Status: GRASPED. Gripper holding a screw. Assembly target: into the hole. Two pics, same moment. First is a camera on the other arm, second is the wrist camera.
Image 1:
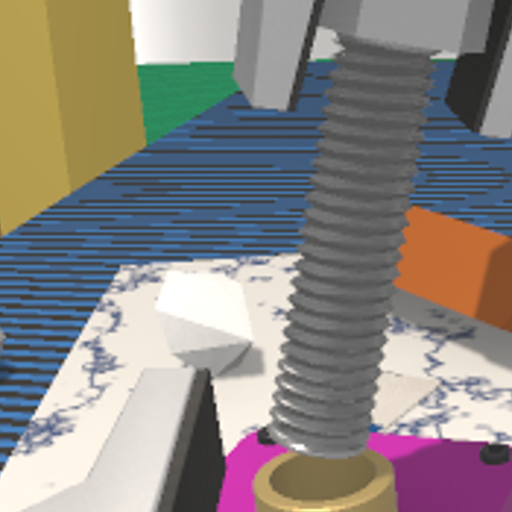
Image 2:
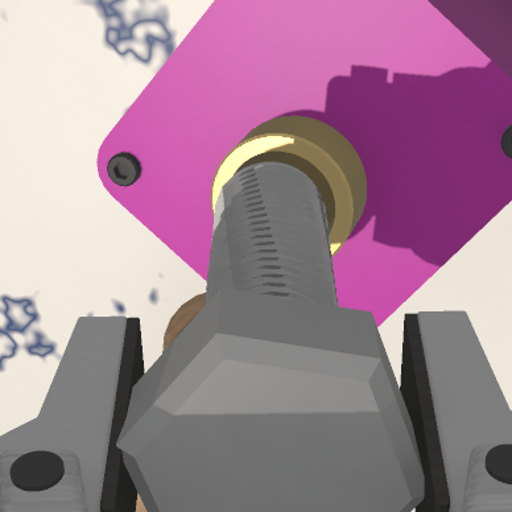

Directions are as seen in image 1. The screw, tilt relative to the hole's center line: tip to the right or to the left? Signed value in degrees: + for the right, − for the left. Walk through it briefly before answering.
Tip at (317, 440)
50 mm back along its center line: (374, 115)
If it were straight, that would be at (284, 117)
The difference has a component of 91.3 px to the right
At about 7.05 px/mm, that's 91.3 / 7.05 = 13.0 mm
Its tail end leans asin(13.0 / 50) = 15° that way, so its tip points to the left
=> -15

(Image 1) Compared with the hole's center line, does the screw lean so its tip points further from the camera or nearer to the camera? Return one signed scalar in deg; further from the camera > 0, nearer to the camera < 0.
-5

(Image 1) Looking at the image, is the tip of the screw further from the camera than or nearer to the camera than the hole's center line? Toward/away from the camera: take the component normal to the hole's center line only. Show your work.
Image 1: tip at (317, 440), hole at (322, 474)
Image 2: tip at (270, 212), hole at (280, 205)
Let g be the gap along the axis, d the offset away from image 1's camera, and s the offset to the right in image 1
s ≈ -0.3 mm
In image 1 it looks 5.3 mm out along the axis: 0.89 g + 0.46 d = 5.3
In image 2 it looks 1.6 mm out along the axis: 0.41 g - 0.85 d - 0.33 s = 1.6
Solving: g = 5.5 mm, d = 0.9 mm
=> Further
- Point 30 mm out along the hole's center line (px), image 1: (302, 291)
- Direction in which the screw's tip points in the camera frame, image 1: [-0.20, 0.94, 0.27]
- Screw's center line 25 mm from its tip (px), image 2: (271, 277)
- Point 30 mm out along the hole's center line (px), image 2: (218, 281)
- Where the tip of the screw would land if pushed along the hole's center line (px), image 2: (280, 200)
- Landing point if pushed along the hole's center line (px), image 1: (320, 472)

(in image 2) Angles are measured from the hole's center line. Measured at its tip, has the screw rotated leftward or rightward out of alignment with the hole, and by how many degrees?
Leftward, 16°

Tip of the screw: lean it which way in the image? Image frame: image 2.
Right
